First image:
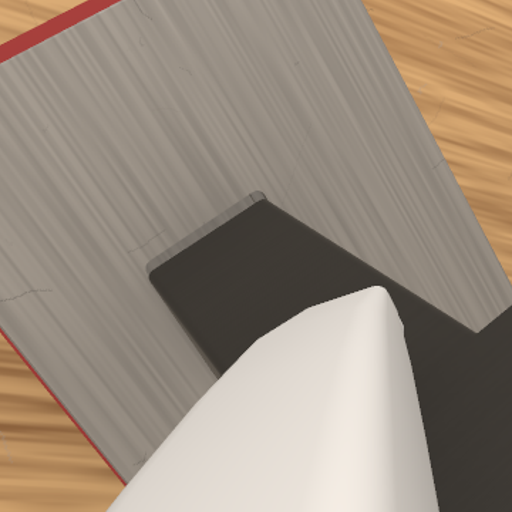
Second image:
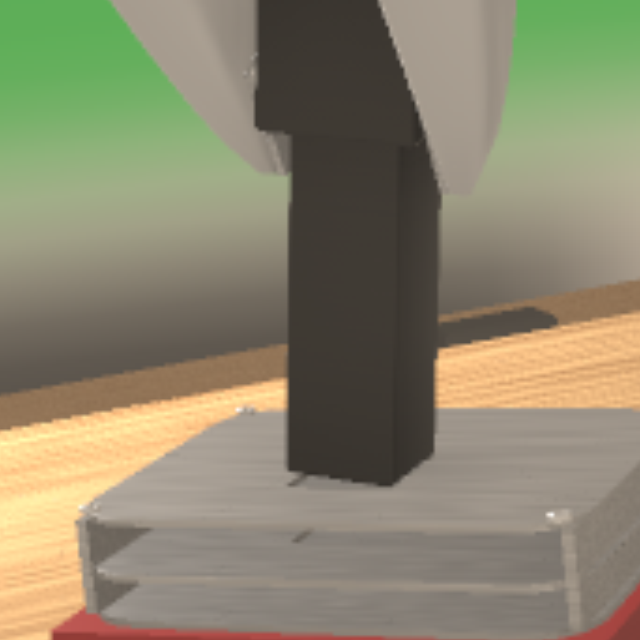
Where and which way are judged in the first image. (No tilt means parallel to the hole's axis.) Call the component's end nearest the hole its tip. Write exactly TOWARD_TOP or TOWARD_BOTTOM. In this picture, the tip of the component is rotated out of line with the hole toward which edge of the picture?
TOWARD_TOP

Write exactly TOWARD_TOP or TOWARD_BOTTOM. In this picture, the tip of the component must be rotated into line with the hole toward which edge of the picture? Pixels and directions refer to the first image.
TOWARD_BOTTOM

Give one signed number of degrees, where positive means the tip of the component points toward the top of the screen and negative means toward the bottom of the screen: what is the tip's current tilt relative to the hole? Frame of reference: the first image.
7

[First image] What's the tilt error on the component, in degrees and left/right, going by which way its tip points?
3° left

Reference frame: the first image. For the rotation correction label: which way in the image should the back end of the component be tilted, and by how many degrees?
Left, 3°

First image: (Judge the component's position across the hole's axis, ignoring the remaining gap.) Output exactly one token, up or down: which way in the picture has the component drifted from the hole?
down

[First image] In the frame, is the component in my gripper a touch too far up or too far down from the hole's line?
down
